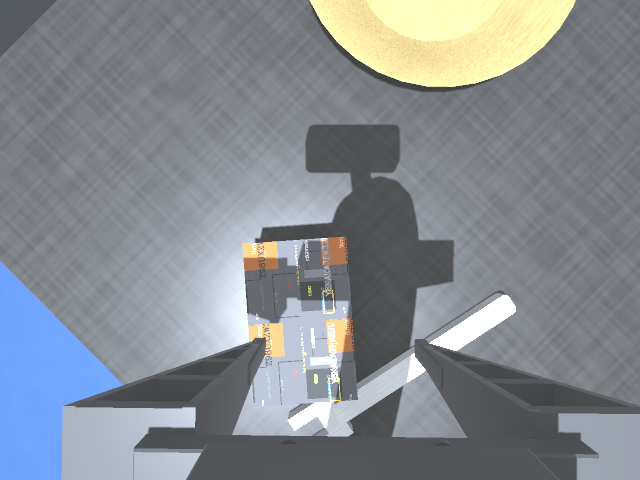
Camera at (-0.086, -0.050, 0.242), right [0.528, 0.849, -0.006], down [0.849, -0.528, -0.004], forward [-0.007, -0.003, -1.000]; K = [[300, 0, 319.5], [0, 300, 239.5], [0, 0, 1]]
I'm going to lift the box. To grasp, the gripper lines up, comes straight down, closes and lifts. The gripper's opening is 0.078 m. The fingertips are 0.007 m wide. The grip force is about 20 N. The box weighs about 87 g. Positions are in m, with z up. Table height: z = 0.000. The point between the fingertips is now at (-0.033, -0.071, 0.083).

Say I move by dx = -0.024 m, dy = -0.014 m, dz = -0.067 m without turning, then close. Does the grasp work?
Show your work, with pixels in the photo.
Open fingertips: (249, 297) and (353, 298)
Their height above the table: 0.016 m
Way in: clear.
The fingers overlap it by 0.034 m from their tips.
Width at the pads: 0.066 m
Once gripped, the pads press on it about 5° from head-on.
Weight: about 87 g
Center of mass: (302, 312), 0.009 m horizontally from the middle of where it's gripped
The pads can hold that.
Answer: Yes.

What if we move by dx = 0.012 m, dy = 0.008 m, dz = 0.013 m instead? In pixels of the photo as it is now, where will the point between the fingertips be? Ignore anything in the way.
(369, 369)

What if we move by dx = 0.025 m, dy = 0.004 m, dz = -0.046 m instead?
(360, 351)

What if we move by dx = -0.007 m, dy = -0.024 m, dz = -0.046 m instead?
(300, 332)

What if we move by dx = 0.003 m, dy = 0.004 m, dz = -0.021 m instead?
(346, 335)
